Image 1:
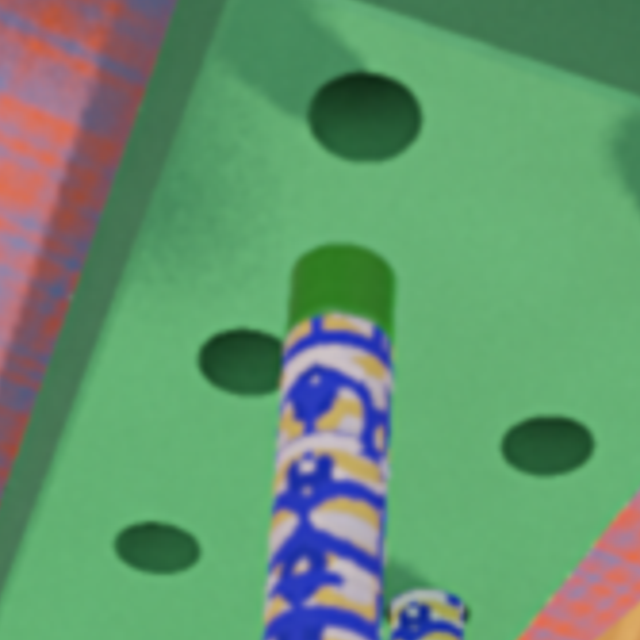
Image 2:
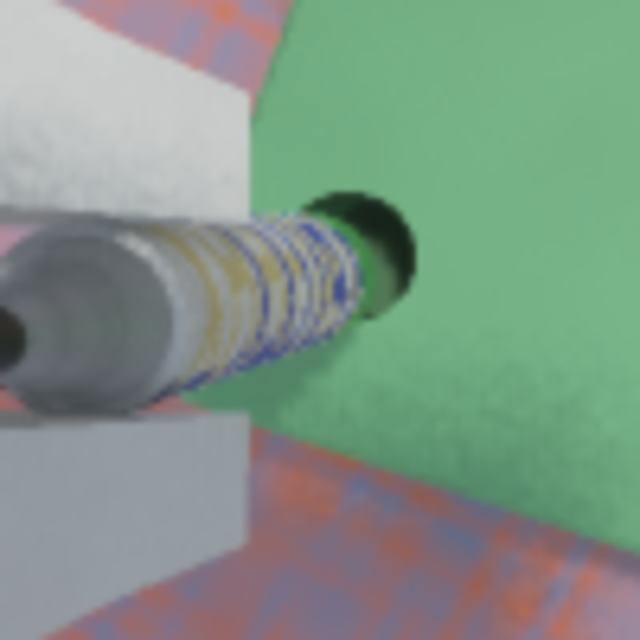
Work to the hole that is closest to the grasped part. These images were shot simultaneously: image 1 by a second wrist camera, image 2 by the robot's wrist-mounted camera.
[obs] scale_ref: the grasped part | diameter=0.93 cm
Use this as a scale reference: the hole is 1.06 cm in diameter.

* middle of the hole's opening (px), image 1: (365, 118)
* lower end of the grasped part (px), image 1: (343, 272)
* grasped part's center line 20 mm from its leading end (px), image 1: (332, 458)
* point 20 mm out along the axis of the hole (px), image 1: (359, 285)
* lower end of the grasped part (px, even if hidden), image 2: (312, 277)
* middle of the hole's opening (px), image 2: (349, 257)
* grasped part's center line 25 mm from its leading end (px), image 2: (251, 289)
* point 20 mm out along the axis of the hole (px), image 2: (305, 258)
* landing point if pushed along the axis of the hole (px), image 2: (352, 274)
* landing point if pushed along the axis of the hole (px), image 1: (349, 119)
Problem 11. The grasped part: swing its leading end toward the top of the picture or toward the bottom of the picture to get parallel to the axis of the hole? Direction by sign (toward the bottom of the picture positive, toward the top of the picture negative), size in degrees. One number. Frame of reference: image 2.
1
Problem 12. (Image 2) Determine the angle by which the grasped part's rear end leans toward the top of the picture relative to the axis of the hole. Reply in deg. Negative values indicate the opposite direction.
-1
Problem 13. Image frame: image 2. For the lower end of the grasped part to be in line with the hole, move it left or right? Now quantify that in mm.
0.2 mm left
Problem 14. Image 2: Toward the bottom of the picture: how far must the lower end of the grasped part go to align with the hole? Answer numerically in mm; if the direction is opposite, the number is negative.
-1.4
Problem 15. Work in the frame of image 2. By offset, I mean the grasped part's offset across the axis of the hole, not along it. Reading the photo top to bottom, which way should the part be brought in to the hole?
Toward the top
